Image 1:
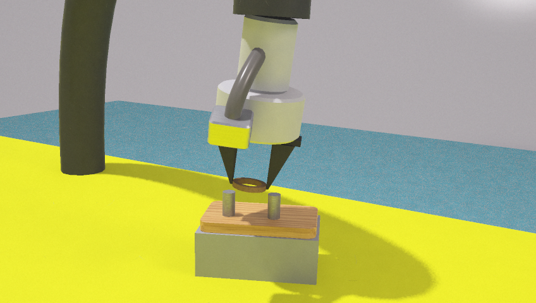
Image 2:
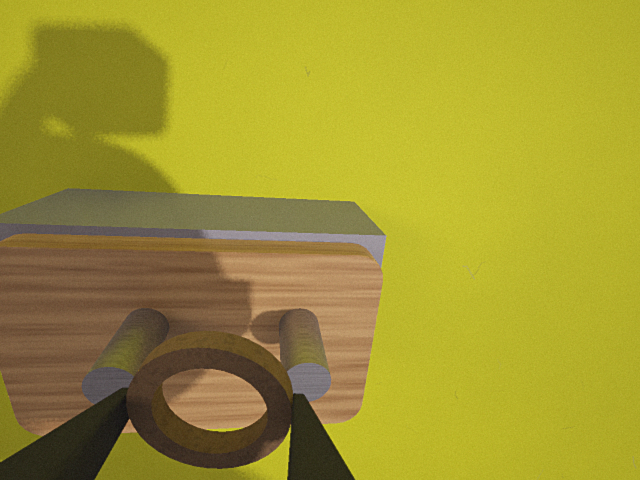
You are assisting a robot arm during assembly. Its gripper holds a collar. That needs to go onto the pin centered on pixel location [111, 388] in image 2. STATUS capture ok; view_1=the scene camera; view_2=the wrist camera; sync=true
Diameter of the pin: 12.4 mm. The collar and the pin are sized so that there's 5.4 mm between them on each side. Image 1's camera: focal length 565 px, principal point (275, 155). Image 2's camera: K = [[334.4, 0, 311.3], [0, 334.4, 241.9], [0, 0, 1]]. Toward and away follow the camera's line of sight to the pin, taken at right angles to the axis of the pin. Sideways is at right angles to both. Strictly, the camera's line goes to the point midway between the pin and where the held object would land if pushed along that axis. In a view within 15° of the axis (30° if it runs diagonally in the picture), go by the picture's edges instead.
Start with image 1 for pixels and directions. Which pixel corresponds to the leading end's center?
(249, 187)

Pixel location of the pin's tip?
(274, 194)

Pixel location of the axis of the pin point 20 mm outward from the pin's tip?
(275, 174)

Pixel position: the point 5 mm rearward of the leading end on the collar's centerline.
(249, 182)

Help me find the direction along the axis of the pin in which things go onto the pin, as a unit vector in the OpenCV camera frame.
[-0.03, 0.97, 0.23]

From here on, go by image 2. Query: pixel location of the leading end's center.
(216, 393)

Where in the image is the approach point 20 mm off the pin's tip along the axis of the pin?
(60, 477)

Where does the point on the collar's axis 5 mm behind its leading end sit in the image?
(210, 412)

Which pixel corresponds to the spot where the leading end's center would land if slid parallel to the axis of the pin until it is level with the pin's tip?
(220, 371)

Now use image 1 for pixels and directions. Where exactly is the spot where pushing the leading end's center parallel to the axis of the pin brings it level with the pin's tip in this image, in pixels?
(248, 194)

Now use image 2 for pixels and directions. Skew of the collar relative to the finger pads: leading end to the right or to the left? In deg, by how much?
0.0°

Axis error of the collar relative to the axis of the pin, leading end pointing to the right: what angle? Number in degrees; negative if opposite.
5.6

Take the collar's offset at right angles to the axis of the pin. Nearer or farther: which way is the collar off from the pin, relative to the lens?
Nearer

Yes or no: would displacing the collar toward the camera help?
No

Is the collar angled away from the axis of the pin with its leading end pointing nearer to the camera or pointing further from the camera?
Nearer

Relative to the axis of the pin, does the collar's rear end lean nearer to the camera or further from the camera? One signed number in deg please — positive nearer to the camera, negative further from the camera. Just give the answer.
-3.5
